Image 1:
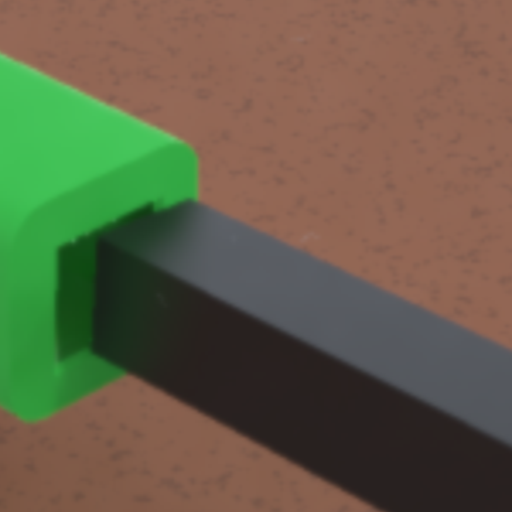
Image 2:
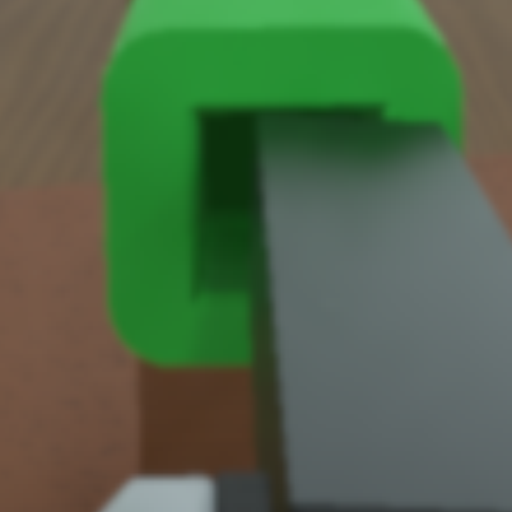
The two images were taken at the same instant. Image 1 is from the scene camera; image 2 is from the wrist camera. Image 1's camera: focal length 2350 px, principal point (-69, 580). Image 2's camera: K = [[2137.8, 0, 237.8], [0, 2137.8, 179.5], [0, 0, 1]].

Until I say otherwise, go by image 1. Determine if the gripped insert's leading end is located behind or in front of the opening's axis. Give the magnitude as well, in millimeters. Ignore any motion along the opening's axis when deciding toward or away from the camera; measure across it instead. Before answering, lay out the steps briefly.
Image 1: leading end at (137, 273), opening at (109, 285)
Image 2: leading end at (343, 206), opening at (291, 204)
Let g be the gap along the axis, d the offset away from image 1's camera, and s the offset downward in image 1
s ≈ -2.8 mm
In image 1 it looks 2.3 mm out along the axis: 0.8 g + 0.61 d = 2.3
In image 2 it looks 4.4 mm across the axis (right is positive): 0.7 d - 0.72 s = 4.4
Solving: g = 0.3 mm, d = 3.4 mm
Final answer: behind, 3.4 mm

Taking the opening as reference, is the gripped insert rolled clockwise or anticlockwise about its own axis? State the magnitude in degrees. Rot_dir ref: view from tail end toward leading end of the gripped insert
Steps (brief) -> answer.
Across its leading end, its midline runs from (134, 327) to (141, 218)
Matched to the opening, that would run from (137, 326) to (138, 219)
So it's rolled about 4° clockwise
Final answer: clockwise, 4°

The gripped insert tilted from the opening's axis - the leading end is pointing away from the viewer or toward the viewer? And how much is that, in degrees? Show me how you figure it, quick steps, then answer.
If it were straight, the gripped insert would be seen about 53° from end-on
It's seen about 53° from end-on
Its tail end leans 53 - 53 = 0°
Final answer: 0°

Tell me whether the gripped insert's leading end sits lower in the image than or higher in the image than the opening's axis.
higher
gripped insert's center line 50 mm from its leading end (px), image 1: (469, 443)
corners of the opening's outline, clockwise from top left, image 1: (60, 251), (158, 203), (154, 317), (60, 367)
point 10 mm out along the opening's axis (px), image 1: (169, 318)
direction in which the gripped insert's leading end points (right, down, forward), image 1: [-0.66, -0.44, 0.61]
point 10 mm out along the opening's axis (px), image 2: (293, 231)
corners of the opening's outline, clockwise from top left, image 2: (196, 115), (383, 111), (384, 293), (200, 296)
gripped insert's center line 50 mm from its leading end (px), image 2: (386, 367)
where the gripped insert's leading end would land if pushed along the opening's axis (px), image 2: (343, 205)
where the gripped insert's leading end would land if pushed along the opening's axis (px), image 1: (135, 272)
